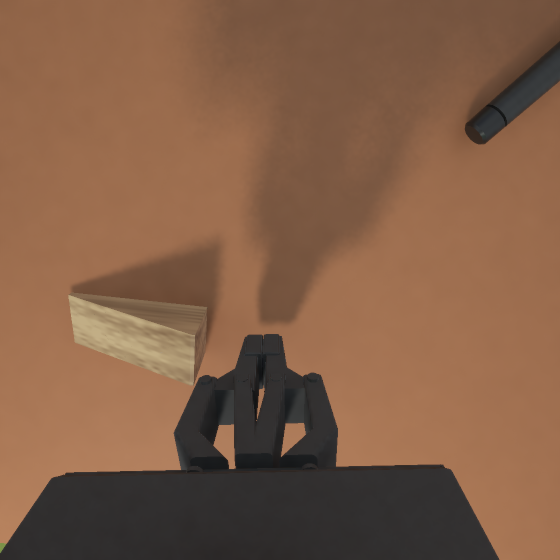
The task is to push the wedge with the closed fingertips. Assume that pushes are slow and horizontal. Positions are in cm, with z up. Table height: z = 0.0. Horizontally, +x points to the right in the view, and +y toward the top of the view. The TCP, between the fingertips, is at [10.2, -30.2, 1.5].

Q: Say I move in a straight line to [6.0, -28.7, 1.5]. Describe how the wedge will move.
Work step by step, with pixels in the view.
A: The push goes from [264, 351] to [180, 326].
In the view, it goes mostly left.
The center of mass is at [152, 334]. Projected to the push's height, it's at [149, 340].
The push's line passes above the center of mass.
Pushing left, above the center of mass, turns it counterclockwise.
Answer: It slides, and turns counterclockwise by about 10° (seen from above).
